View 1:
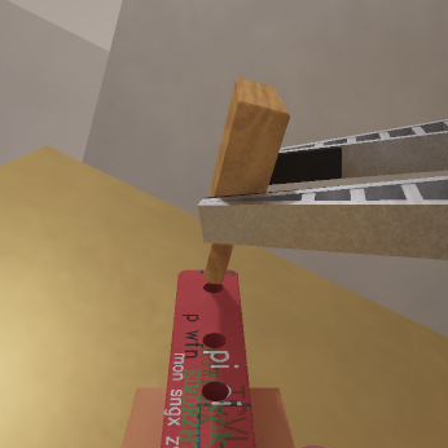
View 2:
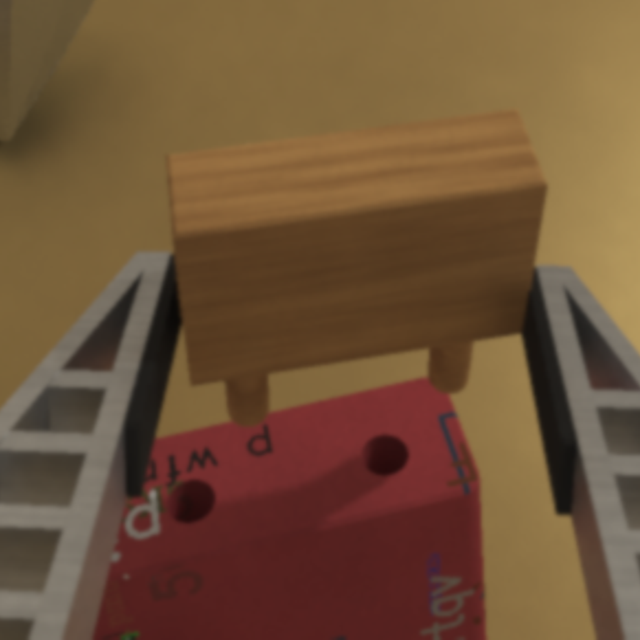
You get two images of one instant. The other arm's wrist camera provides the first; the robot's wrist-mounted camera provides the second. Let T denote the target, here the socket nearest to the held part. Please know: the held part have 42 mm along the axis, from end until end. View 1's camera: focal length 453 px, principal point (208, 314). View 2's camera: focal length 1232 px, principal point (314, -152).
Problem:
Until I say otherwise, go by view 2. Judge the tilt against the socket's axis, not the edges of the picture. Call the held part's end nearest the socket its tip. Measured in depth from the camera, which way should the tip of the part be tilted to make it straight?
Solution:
Toward the camera

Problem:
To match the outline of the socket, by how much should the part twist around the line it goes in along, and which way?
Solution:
Anticlockwise, 3°.

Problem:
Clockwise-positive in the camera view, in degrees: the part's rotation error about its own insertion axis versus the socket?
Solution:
3°

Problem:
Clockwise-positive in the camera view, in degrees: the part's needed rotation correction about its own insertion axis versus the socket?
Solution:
-3°

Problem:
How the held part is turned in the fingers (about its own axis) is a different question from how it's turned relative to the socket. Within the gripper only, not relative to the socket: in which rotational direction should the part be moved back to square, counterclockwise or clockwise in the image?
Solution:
Clockwise

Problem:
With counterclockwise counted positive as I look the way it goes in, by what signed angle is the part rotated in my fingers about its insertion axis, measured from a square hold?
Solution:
12°

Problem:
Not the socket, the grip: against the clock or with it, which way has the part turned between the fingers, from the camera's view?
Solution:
against

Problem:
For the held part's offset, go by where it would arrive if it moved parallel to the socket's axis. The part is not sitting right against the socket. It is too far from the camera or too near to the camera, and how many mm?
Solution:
Too far from the camera, by 0.8 mm.

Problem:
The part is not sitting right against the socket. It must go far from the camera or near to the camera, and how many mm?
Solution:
Near to the camera, by 0.8 mm.

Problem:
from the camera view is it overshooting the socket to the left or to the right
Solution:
to the right

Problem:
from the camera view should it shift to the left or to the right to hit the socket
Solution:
to the left

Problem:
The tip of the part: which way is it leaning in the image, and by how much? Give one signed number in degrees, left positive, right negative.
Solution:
3°

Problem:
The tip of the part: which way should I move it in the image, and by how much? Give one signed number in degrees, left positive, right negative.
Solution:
-3°

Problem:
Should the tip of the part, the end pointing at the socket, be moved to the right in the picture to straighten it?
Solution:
Yes
